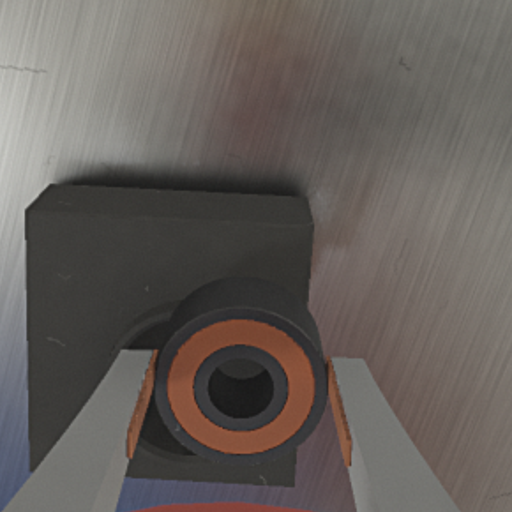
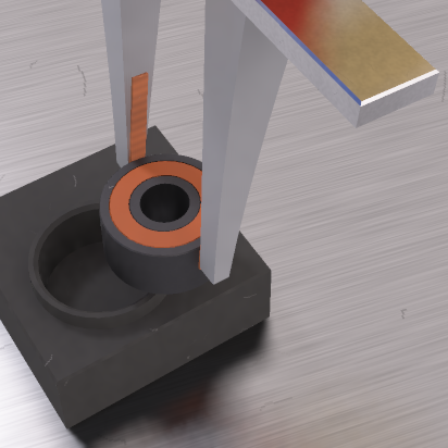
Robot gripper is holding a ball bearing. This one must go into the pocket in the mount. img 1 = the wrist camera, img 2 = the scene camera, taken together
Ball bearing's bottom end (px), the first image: (241, 351)
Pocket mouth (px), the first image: (190, 391)
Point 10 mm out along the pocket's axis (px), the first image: (186, 414)
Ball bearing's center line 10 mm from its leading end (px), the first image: (241, 373)
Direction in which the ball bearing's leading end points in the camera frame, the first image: [0.02, -0.25, 0.97]
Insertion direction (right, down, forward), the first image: [0.03, -0.26, 0.97]
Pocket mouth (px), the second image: (101, 255)
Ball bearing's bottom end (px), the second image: (167, 241)
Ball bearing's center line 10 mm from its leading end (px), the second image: (165, 218)
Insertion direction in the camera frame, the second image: [-0.03, 0.65, 0.76]
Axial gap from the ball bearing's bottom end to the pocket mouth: 0.82 cm
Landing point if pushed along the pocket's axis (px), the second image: (168, 260)
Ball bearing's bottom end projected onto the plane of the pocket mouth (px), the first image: (242, 334)
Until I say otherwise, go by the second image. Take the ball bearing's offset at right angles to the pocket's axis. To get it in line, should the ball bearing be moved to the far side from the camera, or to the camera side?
To the far side from the camera, 4.0 mm.
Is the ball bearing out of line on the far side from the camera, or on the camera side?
On the camera side, 4.0 mm.
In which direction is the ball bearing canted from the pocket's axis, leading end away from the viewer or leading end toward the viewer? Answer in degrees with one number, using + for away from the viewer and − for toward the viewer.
0.0
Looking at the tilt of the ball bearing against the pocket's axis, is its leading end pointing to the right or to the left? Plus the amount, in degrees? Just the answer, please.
Left, 0.6 degrees
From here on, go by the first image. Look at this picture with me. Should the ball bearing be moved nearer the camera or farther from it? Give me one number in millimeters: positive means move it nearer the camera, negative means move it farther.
-14.5 mm
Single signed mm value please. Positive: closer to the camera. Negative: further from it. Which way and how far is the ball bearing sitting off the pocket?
14.5
